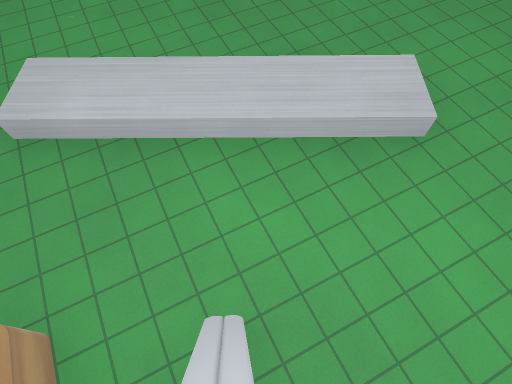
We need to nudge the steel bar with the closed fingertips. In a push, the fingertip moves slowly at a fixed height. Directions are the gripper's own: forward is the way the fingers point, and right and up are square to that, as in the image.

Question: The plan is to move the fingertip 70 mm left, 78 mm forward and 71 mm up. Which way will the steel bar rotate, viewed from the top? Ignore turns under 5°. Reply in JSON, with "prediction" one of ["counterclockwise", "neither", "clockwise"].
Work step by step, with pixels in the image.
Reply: The push goes from [224, 320] to [72, 85].
In the image, it goes mostly up.
The center of mass is at [218, 95].
The push's line passes left of the center of mass.
Pushing up, left of the center of mass, turns it clockwise.
Answer: {"prediction": "clockwise"}
